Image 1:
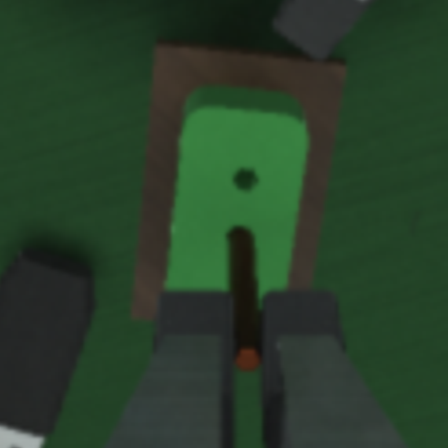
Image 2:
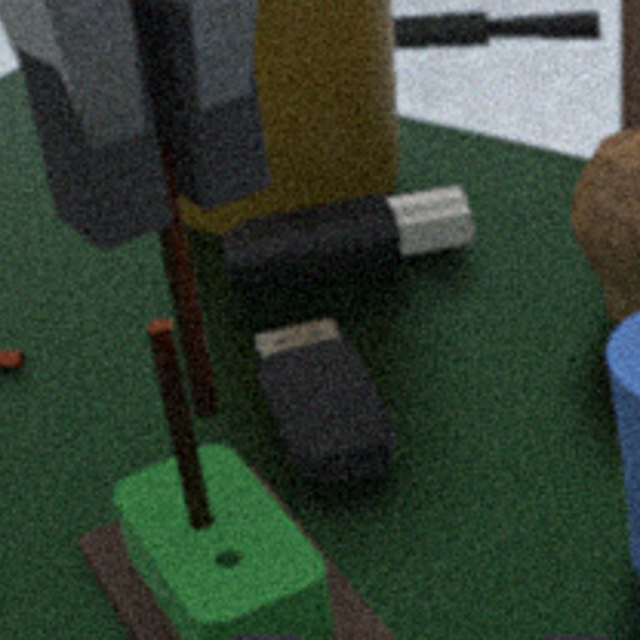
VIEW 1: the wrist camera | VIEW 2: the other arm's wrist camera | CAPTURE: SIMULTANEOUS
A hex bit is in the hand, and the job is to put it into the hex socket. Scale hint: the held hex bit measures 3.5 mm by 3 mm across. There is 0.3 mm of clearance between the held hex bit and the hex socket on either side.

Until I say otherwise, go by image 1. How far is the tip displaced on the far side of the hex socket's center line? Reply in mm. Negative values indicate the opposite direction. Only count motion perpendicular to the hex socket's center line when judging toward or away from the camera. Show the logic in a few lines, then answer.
Image 1: tip at (243, 236), hex socket at (245, 179)
Image 2: tip at (207, 412), hex socket at (229, 558)
Let g be the gap along the axis, d the offset away from image 1's camera, and s the offset to the right in image 1
s ≈ -0.8 mm
In image 1 it looks 8.0 mm out along the axis: 0.37 g + 0.93 d = 8.0
In image 2 it looks 18.3 mm out along the axis: 0.78 g + 0.57 d - 0.27 s = 18.3
Solving: g = 23.8 mm, d = -0.9 mm
Answer: -0.9
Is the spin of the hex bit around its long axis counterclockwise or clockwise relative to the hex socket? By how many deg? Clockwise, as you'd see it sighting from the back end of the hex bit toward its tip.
Hard to tell from this view: probably between 25 degrees clockwise and 15 degrees counterclockwise. A closer look or another angle would help.
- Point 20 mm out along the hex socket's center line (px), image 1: (248, 230)
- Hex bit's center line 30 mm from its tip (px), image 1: (246, 336)
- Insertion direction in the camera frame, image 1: [0.00, -0.48, 0.88]
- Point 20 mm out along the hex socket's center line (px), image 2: (203, 438)
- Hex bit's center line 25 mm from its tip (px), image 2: (172, 233)
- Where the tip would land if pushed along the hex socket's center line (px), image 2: (237, 559)
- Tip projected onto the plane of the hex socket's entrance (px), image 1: (240, 174)
